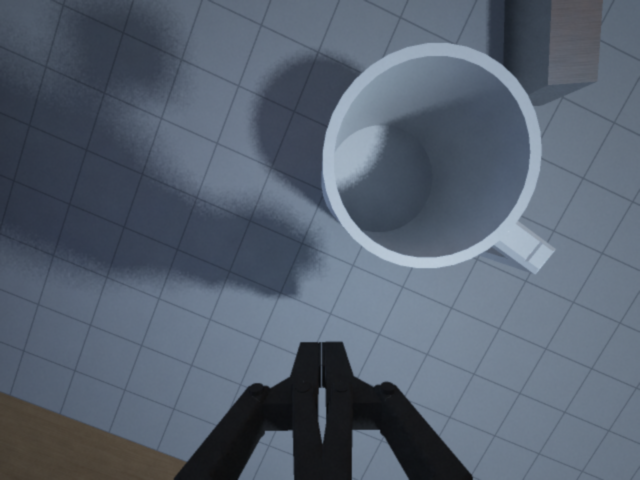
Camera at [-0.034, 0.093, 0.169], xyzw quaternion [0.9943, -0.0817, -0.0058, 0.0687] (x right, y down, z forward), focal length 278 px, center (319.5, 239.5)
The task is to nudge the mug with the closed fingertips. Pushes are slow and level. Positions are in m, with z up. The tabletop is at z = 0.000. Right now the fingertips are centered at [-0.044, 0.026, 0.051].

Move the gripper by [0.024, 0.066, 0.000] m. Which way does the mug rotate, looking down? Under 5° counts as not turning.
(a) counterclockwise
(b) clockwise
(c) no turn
b

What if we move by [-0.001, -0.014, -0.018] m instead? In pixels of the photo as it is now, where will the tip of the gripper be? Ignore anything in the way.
[324, 357]

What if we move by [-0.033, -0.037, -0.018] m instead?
[271, 406]

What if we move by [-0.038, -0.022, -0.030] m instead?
[261, 369]

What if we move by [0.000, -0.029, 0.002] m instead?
[332, 413]

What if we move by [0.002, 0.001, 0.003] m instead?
[324, 353]

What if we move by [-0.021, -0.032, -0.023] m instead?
[292, 388]

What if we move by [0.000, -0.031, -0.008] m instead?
[331, 401]

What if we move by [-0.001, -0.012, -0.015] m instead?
[323, 358]
